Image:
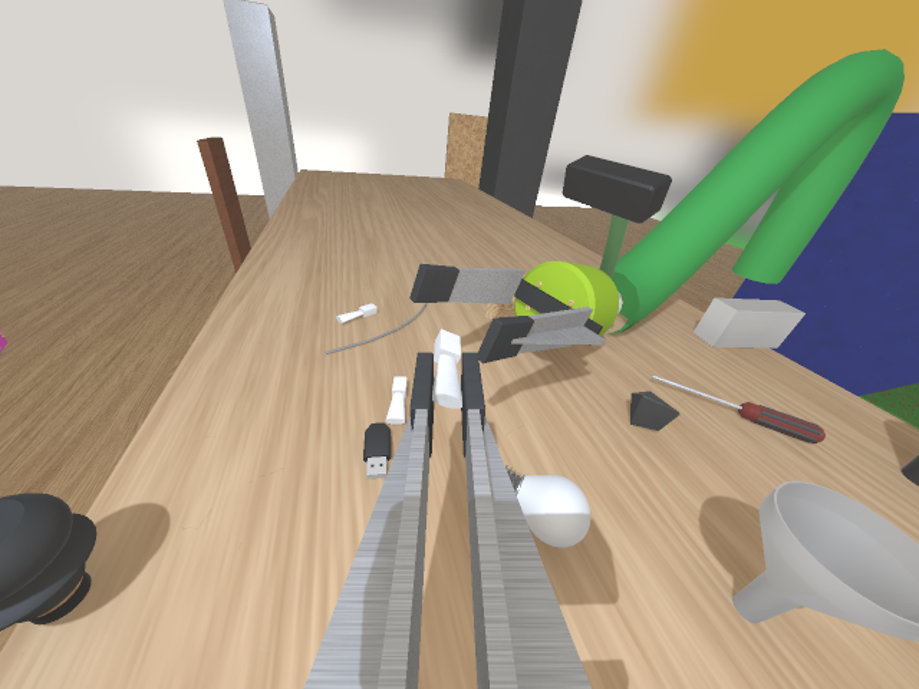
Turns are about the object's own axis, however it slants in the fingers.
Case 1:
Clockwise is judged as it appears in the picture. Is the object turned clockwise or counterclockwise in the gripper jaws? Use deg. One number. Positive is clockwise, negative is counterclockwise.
25
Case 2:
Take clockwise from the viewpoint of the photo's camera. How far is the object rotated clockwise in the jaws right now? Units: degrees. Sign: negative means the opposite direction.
25
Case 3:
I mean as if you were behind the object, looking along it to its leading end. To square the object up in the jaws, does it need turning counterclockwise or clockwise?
Counterclockwise
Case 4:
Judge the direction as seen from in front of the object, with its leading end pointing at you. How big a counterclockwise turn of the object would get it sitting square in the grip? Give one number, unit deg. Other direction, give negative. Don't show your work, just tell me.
-25
